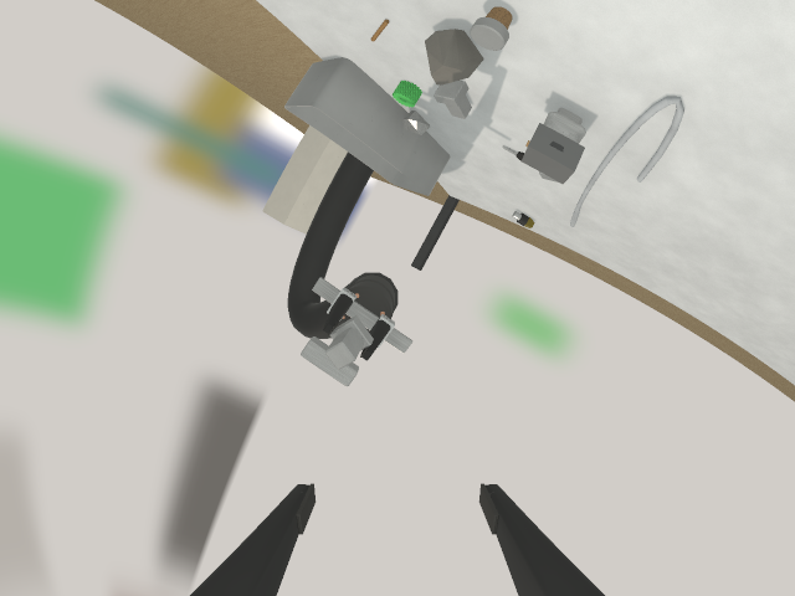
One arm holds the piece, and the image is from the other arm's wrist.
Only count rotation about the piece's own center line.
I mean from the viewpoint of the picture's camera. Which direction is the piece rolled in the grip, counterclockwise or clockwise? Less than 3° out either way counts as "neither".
Clockwise

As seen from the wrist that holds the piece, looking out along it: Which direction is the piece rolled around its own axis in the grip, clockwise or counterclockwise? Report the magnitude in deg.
22° counterclockwise

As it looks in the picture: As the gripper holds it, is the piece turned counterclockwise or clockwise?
Clockwise

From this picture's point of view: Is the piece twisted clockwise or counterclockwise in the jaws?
Clockwise
